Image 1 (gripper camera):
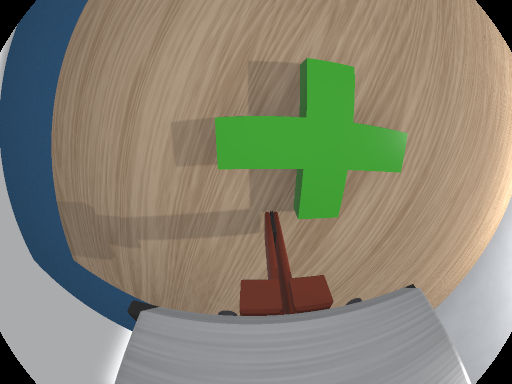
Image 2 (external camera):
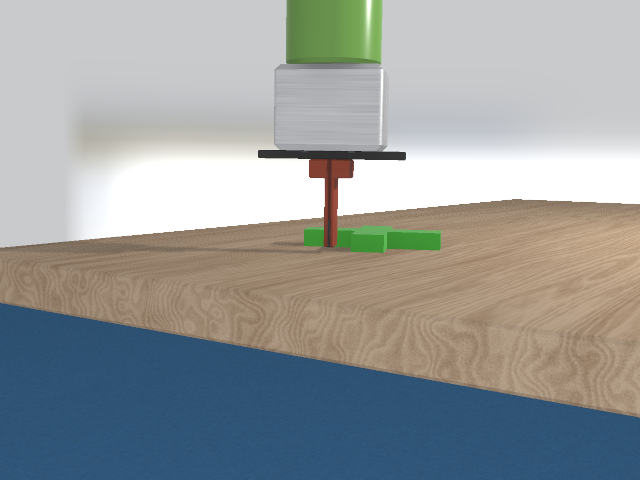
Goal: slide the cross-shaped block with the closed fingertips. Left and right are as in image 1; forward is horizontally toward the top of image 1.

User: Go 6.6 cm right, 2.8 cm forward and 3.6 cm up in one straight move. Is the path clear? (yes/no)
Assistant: no
